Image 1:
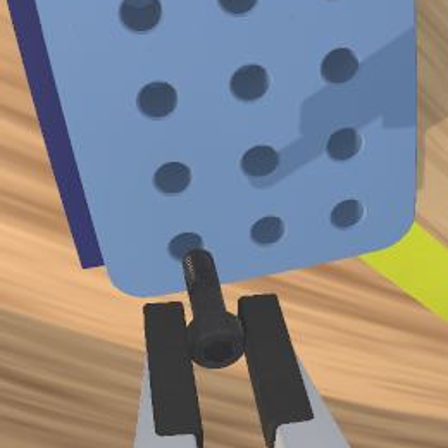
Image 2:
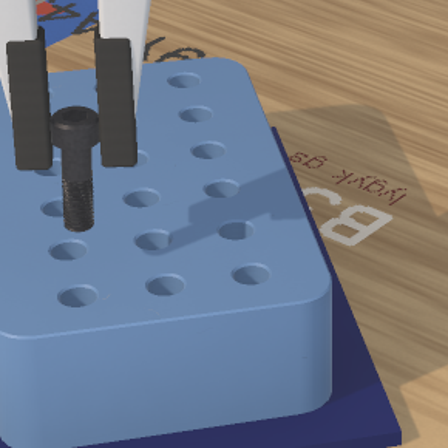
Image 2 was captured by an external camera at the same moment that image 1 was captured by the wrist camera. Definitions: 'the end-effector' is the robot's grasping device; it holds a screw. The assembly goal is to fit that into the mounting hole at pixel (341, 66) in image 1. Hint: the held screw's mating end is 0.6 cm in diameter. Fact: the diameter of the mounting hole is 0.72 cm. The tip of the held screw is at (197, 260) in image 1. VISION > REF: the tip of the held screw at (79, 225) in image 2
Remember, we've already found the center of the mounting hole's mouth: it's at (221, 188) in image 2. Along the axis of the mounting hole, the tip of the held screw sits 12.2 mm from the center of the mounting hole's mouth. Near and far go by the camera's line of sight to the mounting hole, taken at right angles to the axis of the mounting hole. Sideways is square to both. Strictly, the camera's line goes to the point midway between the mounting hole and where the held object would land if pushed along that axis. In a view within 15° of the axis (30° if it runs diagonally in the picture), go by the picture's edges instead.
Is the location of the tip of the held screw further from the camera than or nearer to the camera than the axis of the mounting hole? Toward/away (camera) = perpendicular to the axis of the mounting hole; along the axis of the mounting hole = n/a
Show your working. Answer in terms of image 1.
Image 1: tip at (197, 260), mounting hole at (341, 66)
Image 2: tip at (79, 225), mounting hole at (221, 188)
Let g be the gap along the axis, d the offset away from image 1's camera, and s the offset to the right in image 1
s ≈ -38.2 mm
In image 1 it looks 13.2 mm out along the axis: 0.5 g + 0.83 d + 0.25 s = 13.2
In image 2 it looks -6.2 mm out along the axis: 0.86 g - 0.47 d + 0.19 s = -6.2
Solving: g = 12.2 mm, d = 20.1 mm
Final answer: Further
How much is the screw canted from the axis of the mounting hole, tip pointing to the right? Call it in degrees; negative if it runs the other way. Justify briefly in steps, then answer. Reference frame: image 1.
Tip at (197, 260)
20 mm back along its center line: (214, 334)
If it were straight, that would be at (211, 335)
The difference has a component of 3.1 px to the right
At about 6.0 px/mm, that's 3.1 / 6.0 = 0.5 mm
Its tail end leans asin(0.5 / 20) = 1° that way, so its tip points to the left
Final answer: -1
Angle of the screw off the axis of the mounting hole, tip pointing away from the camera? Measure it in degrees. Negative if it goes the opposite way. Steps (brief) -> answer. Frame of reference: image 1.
If it were straight, the screw would be seen about 40° from end-on
It's seen about 39° from end-on
Its tail end leans 40 - 39 = 1° nearer to the camera, so its tip points further from the camera
Final answer: 1
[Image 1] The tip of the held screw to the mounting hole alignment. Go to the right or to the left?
Right
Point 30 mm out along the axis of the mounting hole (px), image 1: (399, 146)
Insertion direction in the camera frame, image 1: [-0.11, -0.43, 0.90]
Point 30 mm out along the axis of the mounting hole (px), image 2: (218, 64)
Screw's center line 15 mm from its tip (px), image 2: (76, 158)
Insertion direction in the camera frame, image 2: [-0.04, 0.88, 0.47]
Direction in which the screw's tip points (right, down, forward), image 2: [-0.06, 0.89, 0.45]
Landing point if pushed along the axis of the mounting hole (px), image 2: (82, 277)
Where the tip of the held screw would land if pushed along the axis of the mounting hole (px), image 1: (190, 222)
